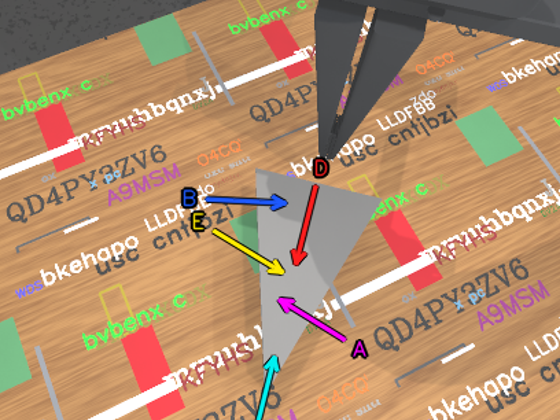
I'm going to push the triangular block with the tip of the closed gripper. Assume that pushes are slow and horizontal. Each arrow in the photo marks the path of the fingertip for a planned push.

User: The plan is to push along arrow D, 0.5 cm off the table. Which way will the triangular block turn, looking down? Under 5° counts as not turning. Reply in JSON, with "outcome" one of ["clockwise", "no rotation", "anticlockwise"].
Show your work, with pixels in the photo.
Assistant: The push goes from [315, 186] to [296, 263].
In the photo, it goes mostly down.
The center of mass is at [297, 259]. Projected to the push's height, it's at [294, 268].
The push's line passes through the center of mass.
Pushing down, through the center of mass, slides it with almost no turn.
Answer: {"outcome": "no rotation"}
